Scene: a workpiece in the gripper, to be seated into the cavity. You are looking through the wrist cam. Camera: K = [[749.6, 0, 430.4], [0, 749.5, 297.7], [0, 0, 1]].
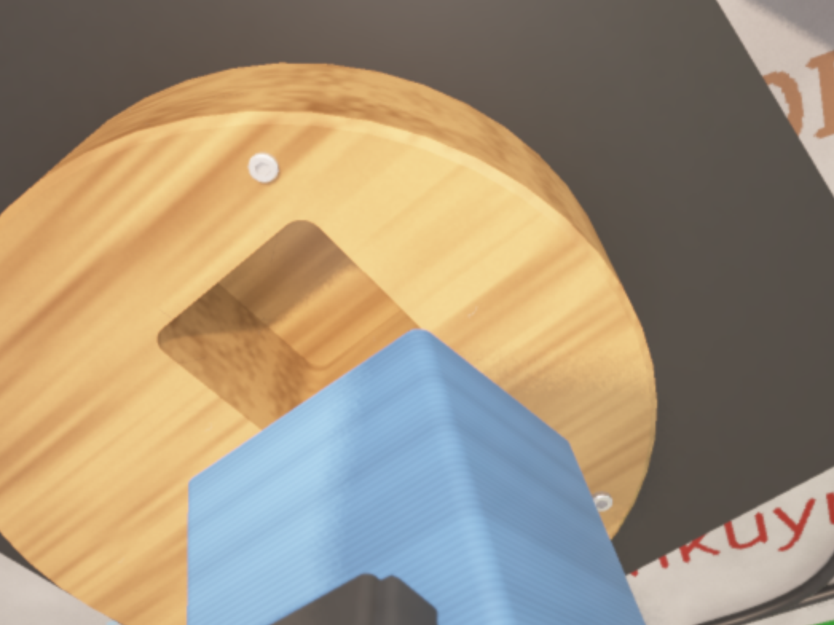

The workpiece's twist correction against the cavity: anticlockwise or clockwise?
The twist correction is anticlockwise.
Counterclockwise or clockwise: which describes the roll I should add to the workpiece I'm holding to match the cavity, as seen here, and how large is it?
Counterclockwise, 2°.
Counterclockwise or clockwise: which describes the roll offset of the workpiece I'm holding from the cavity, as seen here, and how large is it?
Clockwise, 2°.
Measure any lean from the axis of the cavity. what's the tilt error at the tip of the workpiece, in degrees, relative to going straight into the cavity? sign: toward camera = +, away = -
+12°
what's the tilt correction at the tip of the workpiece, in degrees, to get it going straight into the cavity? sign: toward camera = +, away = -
-12°
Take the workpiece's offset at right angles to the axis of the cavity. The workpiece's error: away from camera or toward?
Toward the camera.
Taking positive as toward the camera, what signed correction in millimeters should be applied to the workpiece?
-14 mm
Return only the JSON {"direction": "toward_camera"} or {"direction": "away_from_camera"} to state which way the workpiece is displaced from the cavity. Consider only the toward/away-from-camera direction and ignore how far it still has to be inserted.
{"direction": "toward_camera"}
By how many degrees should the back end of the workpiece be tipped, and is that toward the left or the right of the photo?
13°, toward the left.
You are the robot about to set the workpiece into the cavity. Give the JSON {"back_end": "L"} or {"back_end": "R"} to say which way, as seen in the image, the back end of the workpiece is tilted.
{"back_end": "R"}
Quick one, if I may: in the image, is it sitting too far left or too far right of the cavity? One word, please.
right
